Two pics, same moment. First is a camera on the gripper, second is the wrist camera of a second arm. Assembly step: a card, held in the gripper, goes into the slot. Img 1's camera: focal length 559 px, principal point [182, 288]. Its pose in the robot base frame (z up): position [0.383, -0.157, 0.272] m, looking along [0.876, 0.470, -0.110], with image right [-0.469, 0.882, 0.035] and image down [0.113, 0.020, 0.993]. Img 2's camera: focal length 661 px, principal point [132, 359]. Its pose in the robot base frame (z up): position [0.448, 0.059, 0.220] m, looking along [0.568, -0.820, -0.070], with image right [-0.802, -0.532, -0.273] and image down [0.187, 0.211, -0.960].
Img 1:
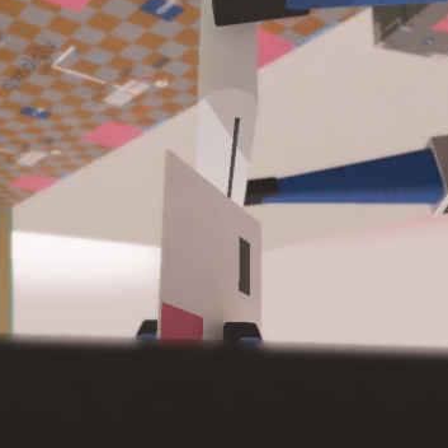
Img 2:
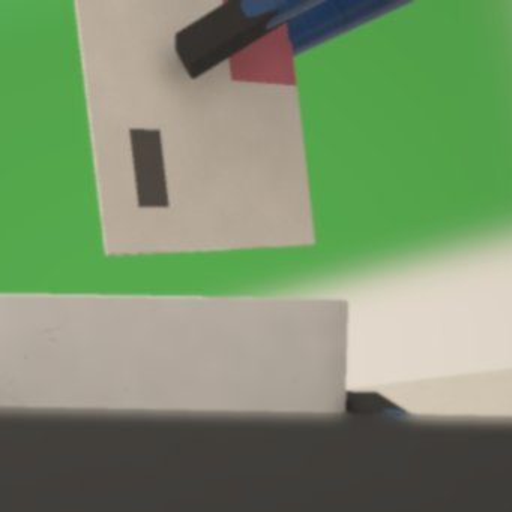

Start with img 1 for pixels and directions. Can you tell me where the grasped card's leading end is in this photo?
[220, 191]
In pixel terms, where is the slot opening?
[231, 178]
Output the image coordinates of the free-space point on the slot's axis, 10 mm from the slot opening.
[230, 206]
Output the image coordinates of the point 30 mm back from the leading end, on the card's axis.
[218, 295]
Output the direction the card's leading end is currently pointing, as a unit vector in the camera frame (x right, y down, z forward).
[0.04, -0.97, 0.26]
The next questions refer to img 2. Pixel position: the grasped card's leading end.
[218, 249]
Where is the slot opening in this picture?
[172, 297]
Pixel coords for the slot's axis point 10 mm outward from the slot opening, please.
[174, 251]
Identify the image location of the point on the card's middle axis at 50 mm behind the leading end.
[191, 23]
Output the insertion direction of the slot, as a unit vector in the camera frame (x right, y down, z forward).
[-0.02, 1.00, 0.02]
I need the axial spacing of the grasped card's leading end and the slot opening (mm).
11 mm
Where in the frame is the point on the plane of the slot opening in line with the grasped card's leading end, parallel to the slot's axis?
[217, 299]
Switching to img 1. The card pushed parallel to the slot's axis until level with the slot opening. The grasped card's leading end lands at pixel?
[220, 158]
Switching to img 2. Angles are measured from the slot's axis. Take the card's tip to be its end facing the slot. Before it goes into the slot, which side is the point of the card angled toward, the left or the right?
It's angled toward the right.
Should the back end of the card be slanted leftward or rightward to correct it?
It should be slanted rightward.
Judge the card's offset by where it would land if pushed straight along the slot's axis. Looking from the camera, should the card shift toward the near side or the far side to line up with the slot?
Near side
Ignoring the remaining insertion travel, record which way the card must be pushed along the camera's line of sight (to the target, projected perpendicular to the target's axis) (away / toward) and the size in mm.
Toward, 4 mm
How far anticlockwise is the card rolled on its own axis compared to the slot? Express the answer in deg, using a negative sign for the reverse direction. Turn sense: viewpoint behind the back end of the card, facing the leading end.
+30
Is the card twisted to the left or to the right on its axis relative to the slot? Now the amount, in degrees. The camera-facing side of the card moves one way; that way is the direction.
right, 30°
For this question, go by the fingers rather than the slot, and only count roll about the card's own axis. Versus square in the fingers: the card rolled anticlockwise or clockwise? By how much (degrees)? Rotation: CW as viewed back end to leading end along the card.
anticlockwise, 30°
